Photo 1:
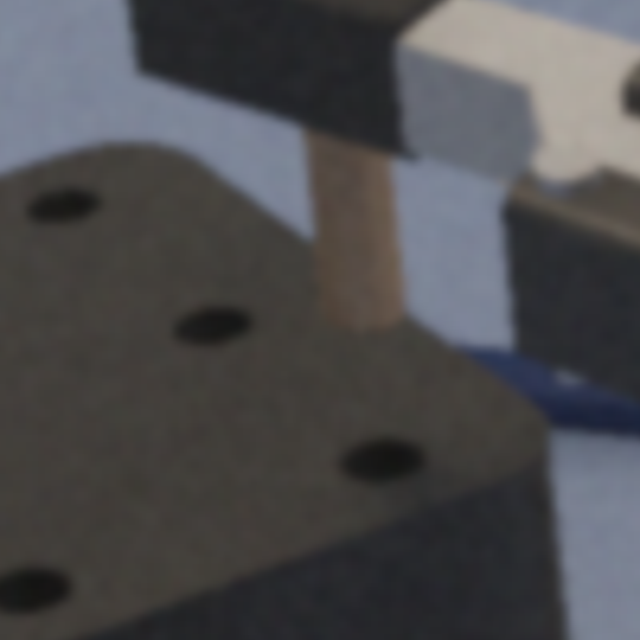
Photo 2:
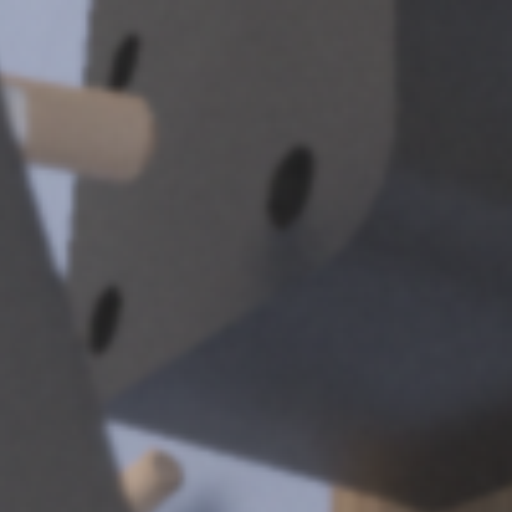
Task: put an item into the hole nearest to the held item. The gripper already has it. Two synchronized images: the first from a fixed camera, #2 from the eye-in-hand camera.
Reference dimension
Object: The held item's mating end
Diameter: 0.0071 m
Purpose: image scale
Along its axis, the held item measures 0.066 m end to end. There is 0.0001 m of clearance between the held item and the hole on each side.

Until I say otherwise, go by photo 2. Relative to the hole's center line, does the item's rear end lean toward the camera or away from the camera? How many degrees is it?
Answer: toward, 1.2 deg
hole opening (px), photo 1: (382, 458)
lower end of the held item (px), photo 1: (365, 318)
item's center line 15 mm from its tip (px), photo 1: (349, 165)
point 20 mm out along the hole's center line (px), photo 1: (357, 245)
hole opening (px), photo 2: (288, 187)
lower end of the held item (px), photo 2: (143, 142)
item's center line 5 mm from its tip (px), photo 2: (86, 132)
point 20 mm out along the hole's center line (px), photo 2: (68, 118)
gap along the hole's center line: 13.3 mm
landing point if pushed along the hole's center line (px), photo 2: (287, 187)
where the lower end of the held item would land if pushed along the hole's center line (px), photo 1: (382, 459)
